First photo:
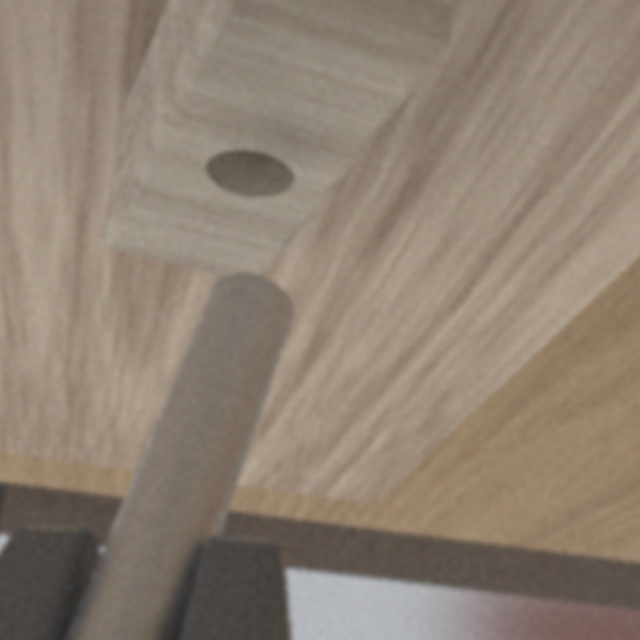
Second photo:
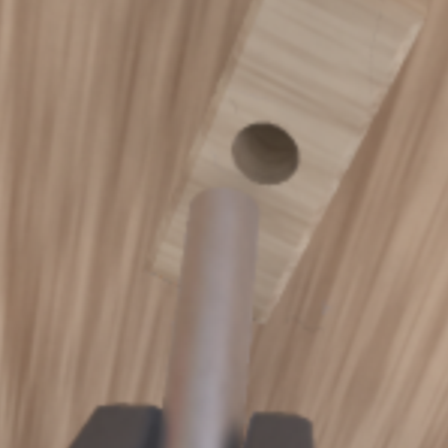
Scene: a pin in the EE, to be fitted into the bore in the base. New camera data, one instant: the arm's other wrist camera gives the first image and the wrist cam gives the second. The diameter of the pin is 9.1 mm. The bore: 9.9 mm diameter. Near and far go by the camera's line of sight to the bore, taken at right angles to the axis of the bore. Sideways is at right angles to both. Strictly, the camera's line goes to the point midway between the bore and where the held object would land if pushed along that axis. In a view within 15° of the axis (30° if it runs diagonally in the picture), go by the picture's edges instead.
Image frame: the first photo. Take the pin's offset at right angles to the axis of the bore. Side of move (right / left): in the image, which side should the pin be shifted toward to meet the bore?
Left

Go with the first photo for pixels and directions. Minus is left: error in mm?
2.0 mm

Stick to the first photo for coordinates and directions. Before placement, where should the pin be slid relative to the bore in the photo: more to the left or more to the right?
It should be slid more to the left.

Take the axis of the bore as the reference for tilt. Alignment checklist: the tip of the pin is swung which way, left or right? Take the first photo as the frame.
right

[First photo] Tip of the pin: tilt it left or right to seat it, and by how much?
Left by 10.1°

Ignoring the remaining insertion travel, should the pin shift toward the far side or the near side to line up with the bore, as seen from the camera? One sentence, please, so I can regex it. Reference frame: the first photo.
It should shift toward the far side.

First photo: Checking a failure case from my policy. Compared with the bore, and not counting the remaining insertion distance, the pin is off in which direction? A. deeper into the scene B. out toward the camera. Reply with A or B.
B

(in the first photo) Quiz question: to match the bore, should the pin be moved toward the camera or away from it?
Away from it

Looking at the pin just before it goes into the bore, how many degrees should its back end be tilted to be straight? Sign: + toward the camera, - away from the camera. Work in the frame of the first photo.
-18.5°
